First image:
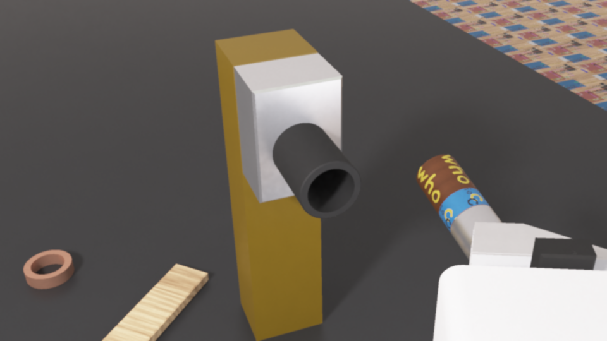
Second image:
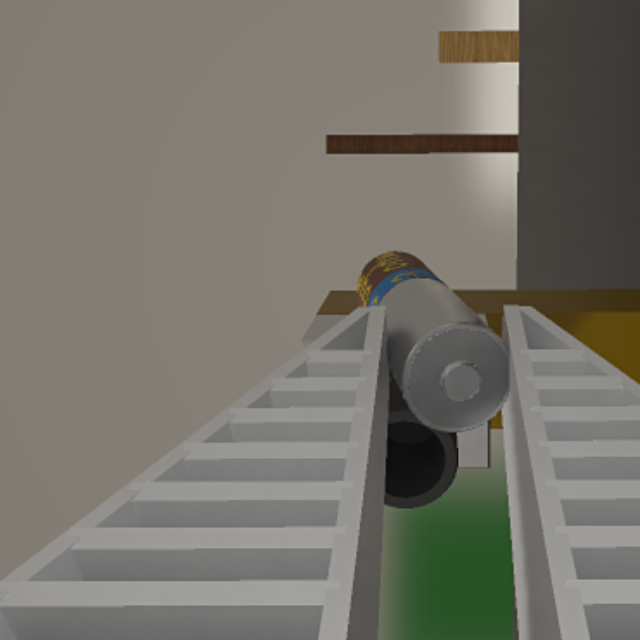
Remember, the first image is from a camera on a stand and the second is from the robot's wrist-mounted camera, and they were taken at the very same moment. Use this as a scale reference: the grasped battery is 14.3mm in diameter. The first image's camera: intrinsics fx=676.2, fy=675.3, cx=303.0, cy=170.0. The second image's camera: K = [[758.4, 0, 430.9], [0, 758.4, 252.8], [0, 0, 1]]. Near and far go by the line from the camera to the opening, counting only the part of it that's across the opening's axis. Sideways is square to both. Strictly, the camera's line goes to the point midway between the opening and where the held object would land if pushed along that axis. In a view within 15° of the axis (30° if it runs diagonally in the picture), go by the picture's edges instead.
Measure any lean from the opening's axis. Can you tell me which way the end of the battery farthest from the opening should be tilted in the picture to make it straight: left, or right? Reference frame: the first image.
Right
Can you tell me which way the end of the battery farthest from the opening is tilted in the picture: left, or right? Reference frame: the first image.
Left
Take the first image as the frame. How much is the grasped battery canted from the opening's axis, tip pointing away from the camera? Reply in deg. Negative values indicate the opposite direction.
-10
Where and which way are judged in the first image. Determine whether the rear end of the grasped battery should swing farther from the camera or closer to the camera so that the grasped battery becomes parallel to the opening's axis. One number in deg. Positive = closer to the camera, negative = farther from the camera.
10
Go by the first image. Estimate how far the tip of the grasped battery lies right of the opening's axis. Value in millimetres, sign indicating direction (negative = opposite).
29.7
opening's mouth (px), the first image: [331, 191]
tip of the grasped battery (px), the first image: [435, 170]
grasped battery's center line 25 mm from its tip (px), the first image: [473, 223]
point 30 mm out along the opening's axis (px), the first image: [370, 244]
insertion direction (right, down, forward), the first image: [-0.34, -0.48, 0.81]
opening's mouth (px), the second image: [405, 459]
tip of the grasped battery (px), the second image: [394, 288]
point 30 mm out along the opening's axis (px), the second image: [397, 542]
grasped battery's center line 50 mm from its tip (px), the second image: [459, 378]
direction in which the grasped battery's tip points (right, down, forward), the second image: [-0.21, -0.18, 0.96]
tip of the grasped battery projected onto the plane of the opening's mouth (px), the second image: [395, 284]
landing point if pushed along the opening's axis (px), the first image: [430, 165]
